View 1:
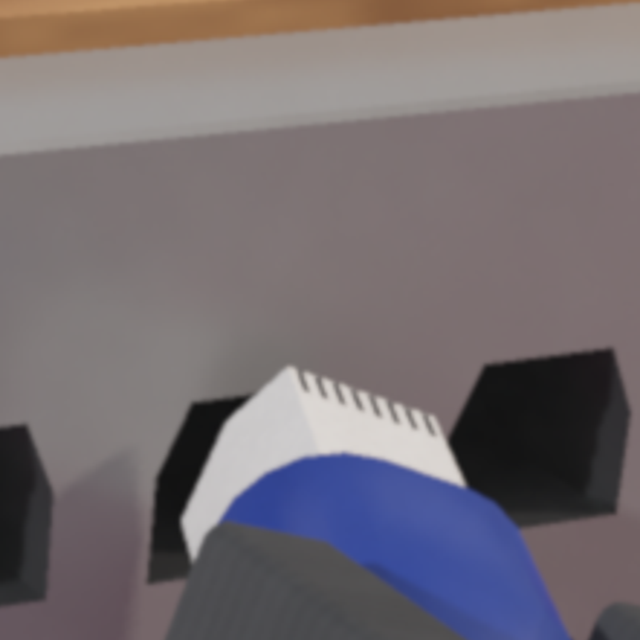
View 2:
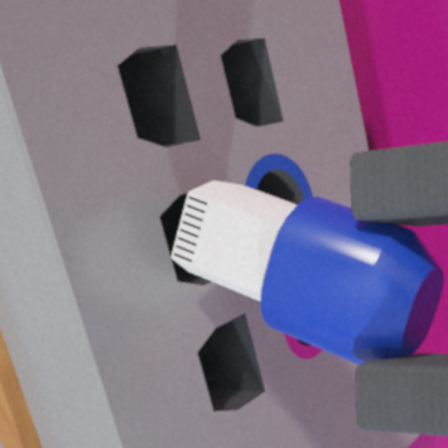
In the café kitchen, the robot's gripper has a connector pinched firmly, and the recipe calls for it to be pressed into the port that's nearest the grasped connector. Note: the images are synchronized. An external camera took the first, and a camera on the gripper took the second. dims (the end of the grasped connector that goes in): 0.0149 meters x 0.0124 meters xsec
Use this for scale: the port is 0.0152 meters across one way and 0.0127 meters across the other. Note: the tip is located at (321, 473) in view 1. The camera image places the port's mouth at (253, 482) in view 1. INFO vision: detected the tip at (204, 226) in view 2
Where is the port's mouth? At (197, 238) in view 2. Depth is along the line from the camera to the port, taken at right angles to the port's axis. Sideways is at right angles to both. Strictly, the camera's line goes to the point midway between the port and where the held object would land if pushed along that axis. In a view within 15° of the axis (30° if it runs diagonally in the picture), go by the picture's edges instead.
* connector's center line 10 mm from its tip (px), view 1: (344, 536)
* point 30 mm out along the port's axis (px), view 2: (347, 228)
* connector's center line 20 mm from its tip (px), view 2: (310, 267)
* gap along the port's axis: 4.5 mm
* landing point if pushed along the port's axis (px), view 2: (184, 228)
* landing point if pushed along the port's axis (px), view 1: (286, 449)
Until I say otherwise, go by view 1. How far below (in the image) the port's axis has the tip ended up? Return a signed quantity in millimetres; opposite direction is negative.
-3.1
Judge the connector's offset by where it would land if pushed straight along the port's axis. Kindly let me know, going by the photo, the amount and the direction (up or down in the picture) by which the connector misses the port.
Up, 3.1 mm
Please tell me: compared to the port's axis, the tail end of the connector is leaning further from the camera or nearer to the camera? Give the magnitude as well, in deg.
18 degrees nearer
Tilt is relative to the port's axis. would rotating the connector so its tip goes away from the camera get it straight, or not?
no
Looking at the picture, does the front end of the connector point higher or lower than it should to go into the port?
higher
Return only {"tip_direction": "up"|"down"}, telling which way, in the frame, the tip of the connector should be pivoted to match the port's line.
{"tip_direction": "down"}
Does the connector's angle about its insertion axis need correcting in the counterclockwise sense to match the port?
Yes.
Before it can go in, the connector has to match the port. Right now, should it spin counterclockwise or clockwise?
counterclockwise
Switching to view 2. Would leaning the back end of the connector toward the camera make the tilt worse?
No
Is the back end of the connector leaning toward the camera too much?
No
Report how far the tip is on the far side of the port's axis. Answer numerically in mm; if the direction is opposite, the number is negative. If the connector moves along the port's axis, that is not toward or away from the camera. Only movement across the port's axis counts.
-2.5
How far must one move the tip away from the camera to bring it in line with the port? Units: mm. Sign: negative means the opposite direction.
2.5
